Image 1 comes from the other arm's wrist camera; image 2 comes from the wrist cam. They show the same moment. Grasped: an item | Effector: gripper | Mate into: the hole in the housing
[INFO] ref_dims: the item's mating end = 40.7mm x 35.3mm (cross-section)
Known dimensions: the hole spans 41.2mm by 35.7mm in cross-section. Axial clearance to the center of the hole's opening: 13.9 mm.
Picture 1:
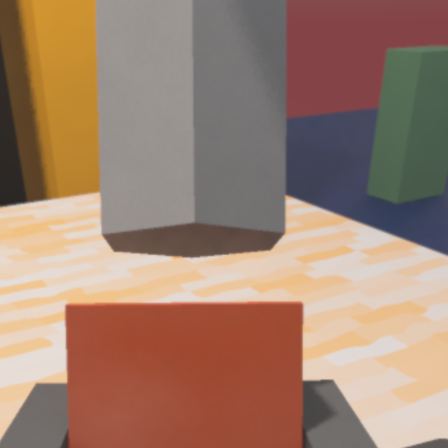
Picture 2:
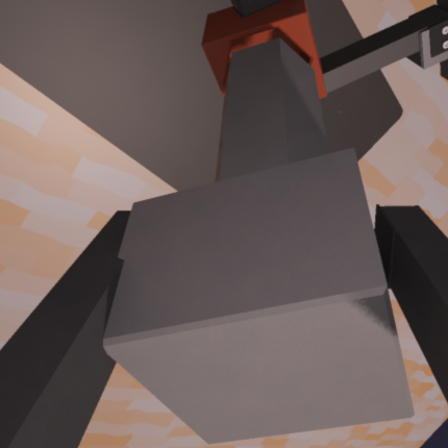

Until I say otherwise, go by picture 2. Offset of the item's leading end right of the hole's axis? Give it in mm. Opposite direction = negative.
0.6

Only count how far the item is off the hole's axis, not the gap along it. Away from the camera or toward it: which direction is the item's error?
Toward the camera.

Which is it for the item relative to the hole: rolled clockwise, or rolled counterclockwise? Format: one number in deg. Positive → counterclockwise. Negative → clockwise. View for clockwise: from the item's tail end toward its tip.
0

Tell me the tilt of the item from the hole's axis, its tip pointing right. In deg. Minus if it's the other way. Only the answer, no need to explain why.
0
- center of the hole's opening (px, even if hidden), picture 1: (184, 310)
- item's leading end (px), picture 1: (192, 243)
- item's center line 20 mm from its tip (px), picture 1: (191, 143)
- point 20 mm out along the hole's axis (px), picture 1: (183, 214)
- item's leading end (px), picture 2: (268, 82)
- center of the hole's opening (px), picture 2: (266, 72)
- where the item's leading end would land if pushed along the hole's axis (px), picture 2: (268, 67)
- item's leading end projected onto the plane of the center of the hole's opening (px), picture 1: (193, 310)
